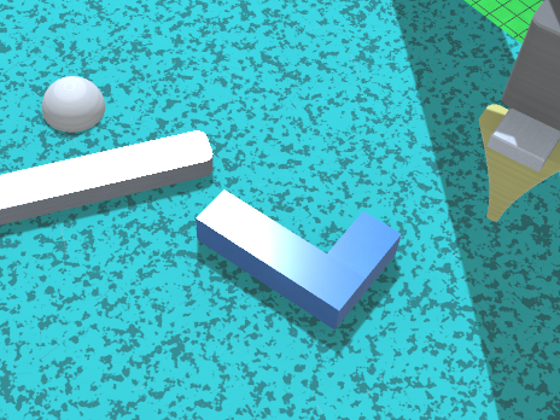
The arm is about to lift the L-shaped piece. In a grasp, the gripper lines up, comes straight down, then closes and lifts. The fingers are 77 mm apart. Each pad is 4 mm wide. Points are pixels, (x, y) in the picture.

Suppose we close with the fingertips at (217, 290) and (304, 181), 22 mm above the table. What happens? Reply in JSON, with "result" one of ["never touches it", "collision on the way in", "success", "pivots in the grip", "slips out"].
{"result": "never touches it"}
